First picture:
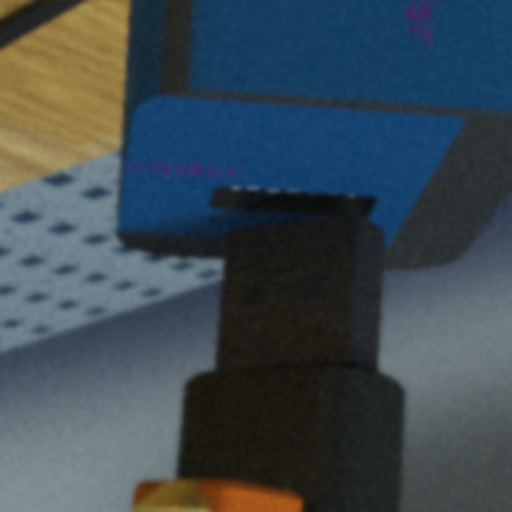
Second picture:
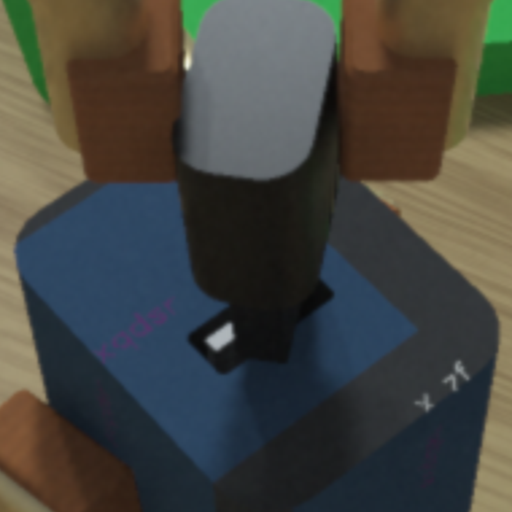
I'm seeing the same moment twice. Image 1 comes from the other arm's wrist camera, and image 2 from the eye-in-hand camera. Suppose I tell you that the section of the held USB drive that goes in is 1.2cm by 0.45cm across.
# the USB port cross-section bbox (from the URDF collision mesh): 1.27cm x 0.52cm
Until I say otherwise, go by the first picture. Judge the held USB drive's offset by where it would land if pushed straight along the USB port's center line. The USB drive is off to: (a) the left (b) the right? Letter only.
b
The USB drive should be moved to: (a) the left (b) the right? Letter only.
a
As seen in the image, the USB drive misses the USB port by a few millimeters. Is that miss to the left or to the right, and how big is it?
To the right, 1 mm
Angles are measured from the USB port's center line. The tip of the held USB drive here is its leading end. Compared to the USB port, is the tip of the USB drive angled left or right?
Right.
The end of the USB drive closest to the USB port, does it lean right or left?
It leans right.
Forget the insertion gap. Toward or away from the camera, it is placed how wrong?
Too far away from the camera
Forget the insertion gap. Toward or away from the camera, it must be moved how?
Toward the camera
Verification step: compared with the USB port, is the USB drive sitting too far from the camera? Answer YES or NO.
YES
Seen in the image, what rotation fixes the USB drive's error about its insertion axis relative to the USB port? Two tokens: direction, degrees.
clockwise 39.0
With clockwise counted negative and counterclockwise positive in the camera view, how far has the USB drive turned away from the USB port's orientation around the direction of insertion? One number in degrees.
+39.0°
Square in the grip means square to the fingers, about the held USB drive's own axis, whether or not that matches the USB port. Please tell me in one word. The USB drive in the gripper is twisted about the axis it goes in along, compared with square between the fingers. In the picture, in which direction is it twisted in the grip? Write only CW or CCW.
CW
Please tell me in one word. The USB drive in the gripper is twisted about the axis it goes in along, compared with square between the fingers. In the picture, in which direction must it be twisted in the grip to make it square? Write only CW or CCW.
CCW
